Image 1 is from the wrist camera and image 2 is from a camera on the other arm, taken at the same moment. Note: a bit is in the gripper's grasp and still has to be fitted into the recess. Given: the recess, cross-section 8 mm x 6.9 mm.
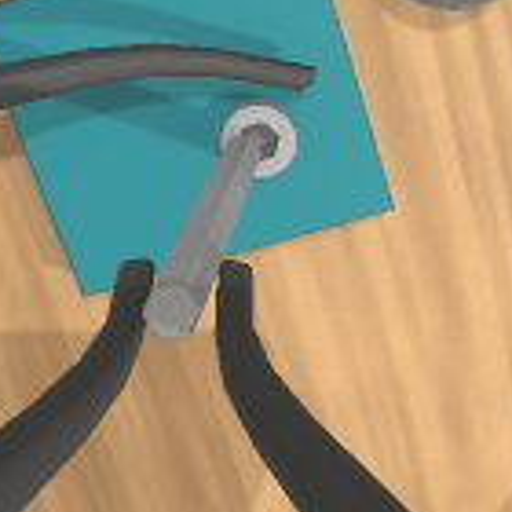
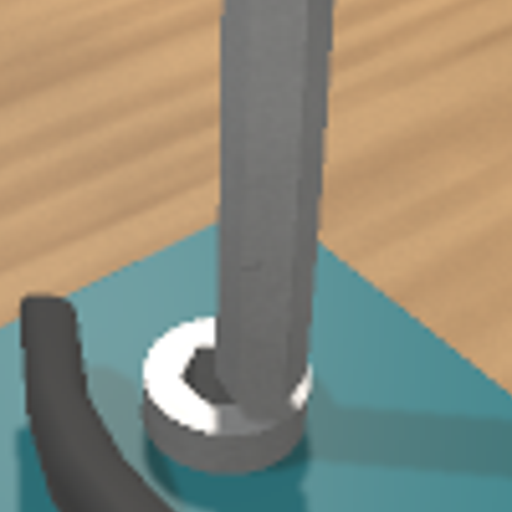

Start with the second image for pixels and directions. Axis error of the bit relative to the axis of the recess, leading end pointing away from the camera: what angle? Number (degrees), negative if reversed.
7
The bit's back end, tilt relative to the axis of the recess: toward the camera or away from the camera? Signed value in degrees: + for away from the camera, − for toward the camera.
-7
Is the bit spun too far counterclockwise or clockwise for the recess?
Clockwise
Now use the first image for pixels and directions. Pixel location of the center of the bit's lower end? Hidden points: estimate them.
[242, 153]
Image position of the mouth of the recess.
[258, 142]
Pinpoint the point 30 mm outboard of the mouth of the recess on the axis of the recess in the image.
[257, 203]
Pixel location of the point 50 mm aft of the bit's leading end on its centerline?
[202, 243]
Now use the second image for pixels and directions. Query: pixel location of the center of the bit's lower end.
[260, 378]
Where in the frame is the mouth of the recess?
[227, 374]
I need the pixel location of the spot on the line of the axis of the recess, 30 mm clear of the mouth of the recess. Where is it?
[252, 69]
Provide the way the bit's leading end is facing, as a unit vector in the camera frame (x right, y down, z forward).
[0.11, 0.70, 0.70]
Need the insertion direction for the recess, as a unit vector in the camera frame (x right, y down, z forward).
[0.06, 0.78, 0.63]
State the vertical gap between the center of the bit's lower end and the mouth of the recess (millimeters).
1.8 mm
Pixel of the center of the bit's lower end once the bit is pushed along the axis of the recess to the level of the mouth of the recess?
[258, 393]
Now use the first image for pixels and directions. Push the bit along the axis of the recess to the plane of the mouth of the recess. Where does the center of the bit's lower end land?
[242, 150]
